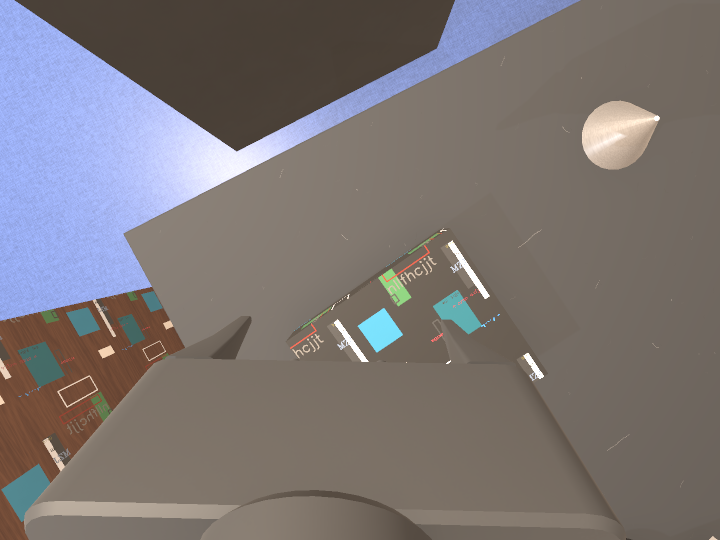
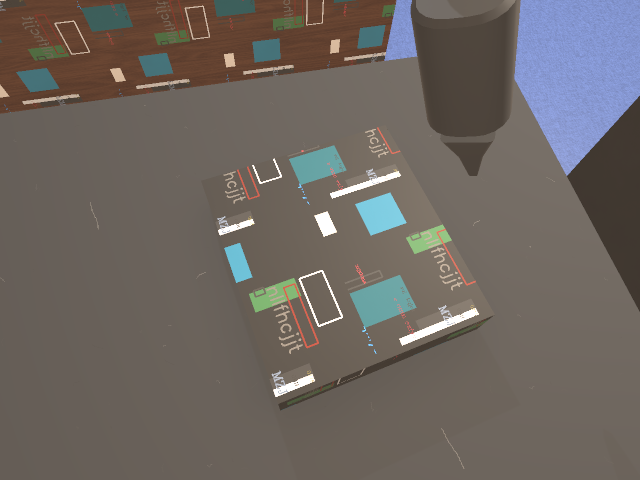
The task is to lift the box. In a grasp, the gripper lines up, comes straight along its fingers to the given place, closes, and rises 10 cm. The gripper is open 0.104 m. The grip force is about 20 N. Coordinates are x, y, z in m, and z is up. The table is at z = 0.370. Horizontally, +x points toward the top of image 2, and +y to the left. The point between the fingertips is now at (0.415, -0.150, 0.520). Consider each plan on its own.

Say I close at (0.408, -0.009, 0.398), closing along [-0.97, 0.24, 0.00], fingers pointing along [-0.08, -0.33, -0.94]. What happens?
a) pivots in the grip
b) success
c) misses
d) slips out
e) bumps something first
e

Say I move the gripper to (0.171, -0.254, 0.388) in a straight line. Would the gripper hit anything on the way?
Yes

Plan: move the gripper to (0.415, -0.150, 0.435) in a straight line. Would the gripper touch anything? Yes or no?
No
